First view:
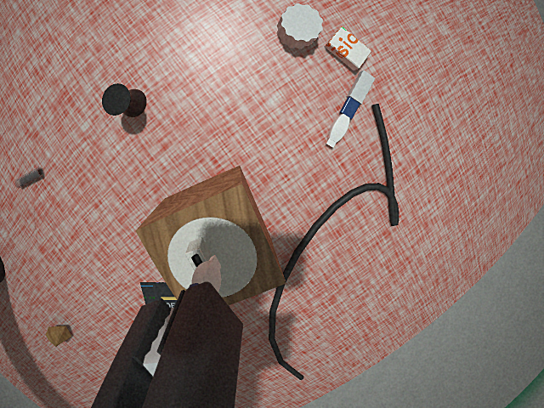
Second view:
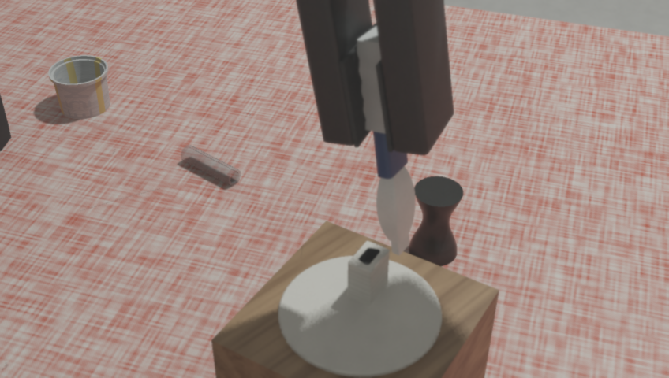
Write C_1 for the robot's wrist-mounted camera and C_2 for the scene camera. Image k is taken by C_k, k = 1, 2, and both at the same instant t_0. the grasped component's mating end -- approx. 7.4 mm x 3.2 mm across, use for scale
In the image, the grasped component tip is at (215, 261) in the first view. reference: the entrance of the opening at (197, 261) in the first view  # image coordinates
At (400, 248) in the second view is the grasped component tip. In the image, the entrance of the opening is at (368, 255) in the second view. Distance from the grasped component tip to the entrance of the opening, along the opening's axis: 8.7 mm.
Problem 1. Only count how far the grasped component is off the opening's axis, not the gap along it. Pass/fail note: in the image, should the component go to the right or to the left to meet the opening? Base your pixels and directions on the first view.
To the left
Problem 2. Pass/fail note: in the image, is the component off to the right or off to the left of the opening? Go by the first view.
Off to the right
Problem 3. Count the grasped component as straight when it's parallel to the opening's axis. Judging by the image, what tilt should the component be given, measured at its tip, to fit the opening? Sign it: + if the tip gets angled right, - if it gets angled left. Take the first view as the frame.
-9°
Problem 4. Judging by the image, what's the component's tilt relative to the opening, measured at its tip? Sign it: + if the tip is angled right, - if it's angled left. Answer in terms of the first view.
9°
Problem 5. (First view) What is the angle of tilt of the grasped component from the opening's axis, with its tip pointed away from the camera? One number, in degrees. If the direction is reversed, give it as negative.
-4
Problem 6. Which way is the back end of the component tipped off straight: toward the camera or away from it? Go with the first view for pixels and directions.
The back end is tipped away from the camera.
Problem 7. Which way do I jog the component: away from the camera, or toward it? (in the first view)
away
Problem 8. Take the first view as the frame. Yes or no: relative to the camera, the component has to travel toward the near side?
No
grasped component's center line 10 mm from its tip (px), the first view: (211, 271)
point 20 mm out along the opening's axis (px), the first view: (192, 280)
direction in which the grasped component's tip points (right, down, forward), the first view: [0.04, -0.29, 0.96]
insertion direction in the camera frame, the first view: [-0.13, -0.27, 0.95]
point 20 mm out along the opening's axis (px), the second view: (370, 209)
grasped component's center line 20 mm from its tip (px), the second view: (395, 195)
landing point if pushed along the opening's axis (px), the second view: (399, 268)
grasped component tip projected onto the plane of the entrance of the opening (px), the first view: (216, 253)
